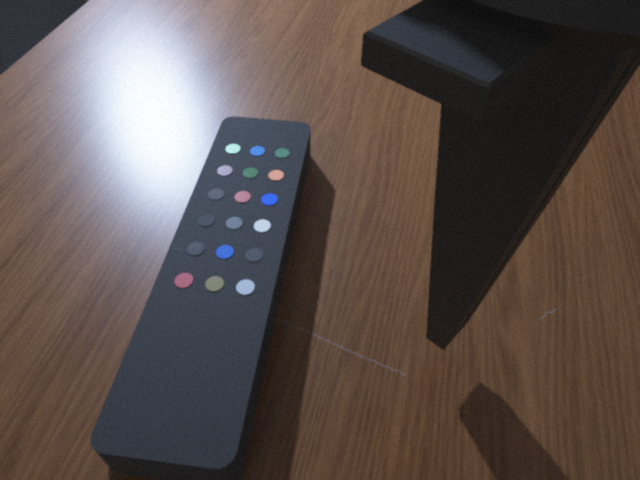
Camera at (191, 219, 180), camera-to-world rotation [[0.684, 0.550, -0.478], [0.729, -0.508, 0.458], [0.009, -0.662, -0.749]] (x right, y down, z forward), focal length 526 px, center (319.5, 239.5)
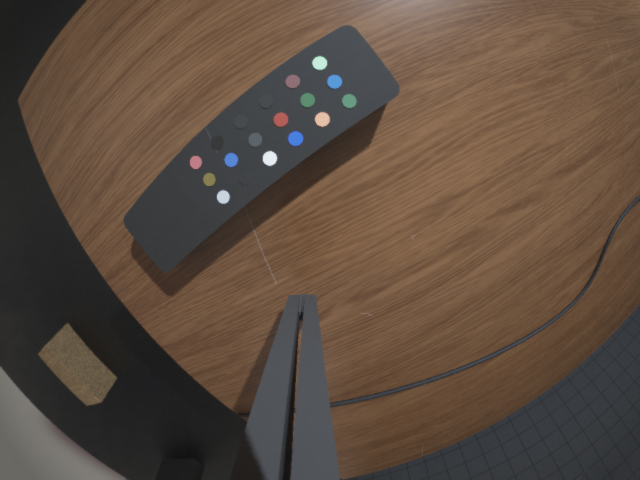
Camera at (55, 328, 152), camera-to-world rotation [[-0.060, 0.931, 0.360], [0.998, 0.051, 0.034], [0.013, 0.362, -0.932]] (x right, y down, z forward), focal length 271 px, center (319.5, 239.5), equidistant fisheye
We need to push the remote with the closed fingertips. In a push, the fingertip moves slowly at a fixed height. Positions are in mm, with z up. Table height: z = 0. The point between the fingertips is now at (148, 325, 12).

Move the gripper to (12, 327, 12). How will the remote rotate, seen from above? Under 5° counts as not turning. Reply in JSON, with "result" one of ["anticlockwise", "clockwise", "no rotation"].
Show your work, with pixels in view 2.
The push goes from (302, 298) to (319, 58).
In view 2, it goes mostly up.
The center of mass is at (241, 153).
The push's line passes right of the center of mass.
Pushing up, right of the center of mass, turns it counterclockwise.
Answer: {"result": "anticlockwise"}
